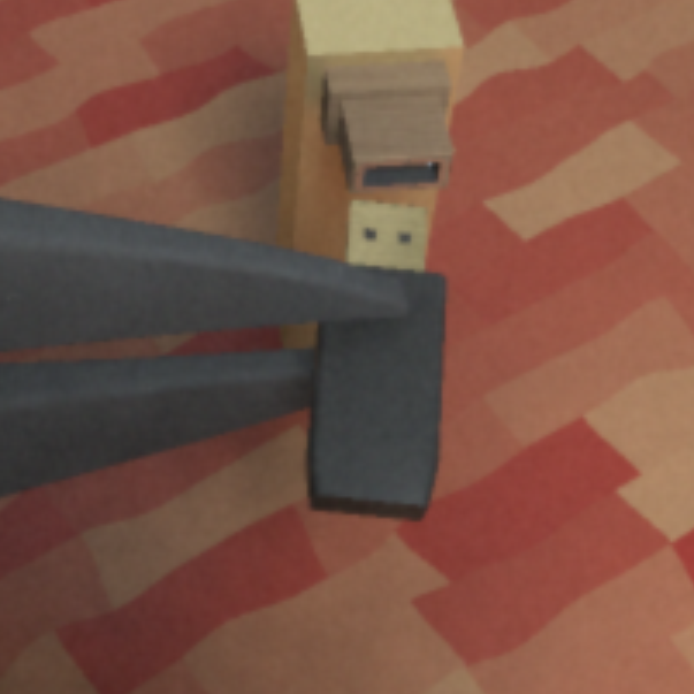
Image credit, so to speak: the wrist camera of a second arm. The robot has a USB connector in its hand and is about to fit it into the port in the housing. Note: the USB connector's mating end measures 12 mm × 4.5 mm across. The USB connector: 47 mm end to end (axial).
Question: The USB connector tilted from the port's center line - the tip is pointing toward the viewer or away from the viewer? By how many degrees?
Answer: Toward, 12 degrees
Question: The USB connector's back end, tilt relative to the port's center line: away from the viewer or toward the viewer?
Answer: Away
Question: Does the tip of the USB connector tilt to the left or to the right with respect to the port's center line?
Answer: Right
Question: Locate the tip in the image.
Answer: [387, 208]
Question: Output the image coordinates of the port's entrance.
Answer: [401, 174]
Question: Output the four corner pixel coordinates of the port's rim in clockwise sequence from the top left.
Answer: [364, 167], [440, 162], [437, 182], [361, 187]
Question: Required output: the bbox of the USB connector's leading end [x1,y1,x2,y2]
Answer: [348, 198, 427, 219]
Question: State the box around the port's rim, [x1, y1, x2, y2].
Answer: [361, 162, 440, 187]
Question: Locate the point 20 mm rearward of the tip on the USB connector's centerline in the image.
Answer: [380, 328]
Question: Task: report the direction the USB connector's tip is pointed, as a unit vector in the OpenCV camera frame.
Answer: [0.09, -0.88, 0.47]
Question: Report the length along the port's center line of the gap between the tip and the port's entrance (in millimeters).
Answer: 6.7 mm
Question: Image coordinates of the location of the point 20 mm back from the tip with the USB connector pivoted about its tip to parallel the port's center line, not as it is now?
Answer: [410, 312]
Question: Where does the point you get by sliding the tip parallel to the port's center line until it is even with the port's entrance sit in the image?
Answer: [380, 176]
